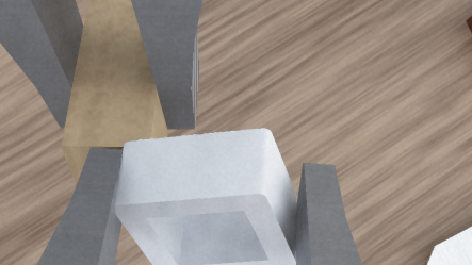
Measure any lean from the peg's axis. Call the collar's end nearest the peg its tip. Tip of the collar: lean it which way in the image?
Left

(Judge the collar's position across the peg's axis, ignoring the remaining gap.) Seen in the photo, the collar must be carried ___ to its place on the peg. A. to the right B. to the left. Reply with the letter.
B

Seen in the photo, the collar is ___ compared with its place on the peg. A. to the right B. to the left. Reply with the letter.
A

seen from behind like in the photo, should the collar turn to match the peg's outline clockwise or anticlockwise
clockwise

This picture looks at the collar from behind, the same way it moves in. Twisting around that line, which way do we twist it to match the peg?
Clockwise.

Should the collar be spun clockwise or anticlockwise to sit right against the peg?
clockwise

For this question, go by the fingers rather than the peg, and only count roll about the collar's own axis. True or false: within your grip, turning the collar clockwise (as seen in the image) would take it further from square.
False
